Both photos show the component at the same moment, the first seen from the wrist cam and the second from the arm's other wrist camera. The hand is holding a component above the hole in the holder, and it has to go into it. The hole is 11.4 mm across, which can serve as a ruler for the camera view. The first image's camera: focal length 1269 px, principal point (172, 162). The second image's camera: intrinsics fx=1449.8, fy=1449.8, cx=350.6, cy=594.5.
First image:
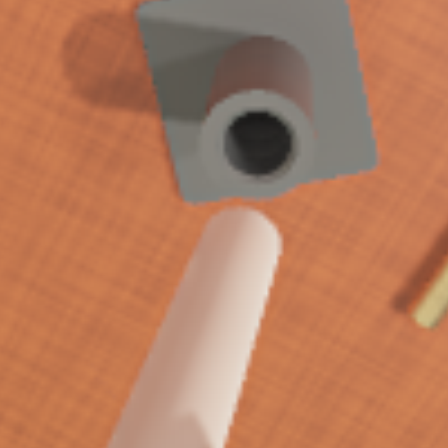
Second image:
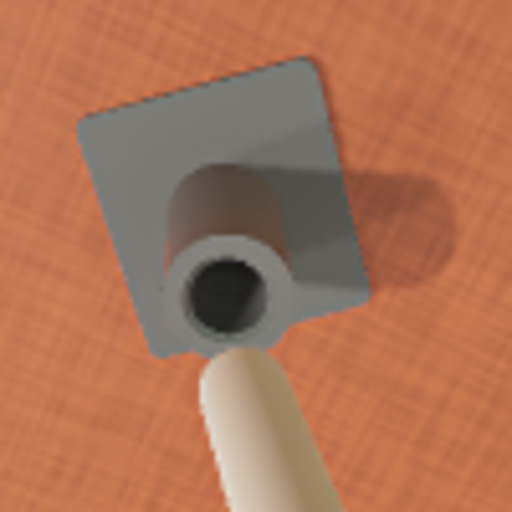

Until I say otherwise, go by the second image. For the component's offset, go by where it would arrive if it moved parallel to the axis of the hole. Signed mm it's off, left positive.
-1.2 mm
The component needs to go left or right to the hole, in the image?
Left
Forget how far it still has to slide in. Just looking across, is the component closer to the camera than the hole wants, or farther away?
closer
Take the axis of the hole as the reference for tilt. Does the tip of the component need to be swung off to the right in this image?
Yes.
